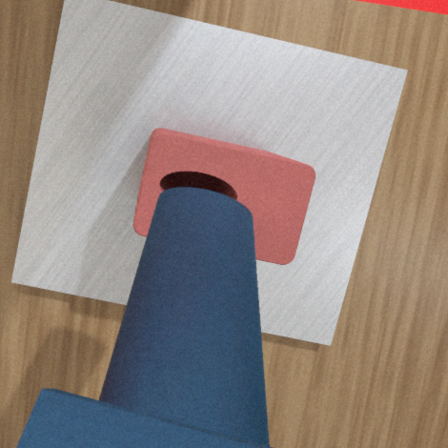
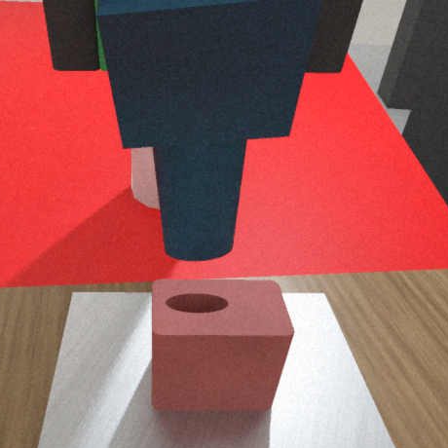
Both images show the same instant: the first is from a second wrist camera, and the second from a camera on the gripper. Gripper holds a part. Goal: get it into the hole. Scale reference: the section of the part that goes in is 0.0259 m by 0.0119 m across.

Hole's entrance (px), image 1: (198, 190)
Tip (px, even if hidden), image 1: (205, 206)
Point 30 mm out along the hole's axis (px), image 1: (211, 211)
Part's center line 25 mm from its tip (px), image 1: (198, 268)
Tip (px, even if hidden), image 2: (198, 249)
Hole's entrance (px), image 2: (196, 302)
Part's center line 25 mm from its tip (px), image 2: (198, 208)
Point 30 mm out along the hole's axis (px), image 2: (202, 243)
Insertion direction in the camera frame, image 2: [-0.01, 0.76, 0.64]
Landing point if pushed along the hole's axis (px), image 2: (193, 302)
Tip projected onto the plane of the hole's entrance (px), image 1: (195, 188)

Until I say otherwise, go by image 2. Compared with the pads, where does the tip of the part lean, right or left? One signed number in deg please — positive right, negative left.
5

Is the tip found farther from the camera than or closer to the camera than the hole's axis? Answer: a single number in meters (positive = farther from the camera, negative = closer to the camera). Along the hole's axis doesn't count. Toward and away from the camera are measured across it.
0.0003

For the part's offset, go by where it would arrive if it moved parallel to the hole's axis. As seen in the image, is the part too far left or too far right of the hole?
Too far left

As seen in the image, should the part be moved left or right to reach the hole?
Right

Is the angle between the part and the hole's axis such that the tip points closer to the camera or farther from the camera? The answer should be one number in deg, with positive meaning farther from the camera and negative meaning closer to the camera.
23

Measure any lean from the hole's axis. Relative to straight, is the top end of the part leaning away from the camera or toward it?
It leans 23 degrees toward the camera.

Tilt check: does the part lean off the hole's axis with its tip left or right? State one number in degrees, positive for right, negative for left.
2

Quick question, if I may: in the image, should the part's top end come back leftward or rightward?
It should come back 2° rightward.
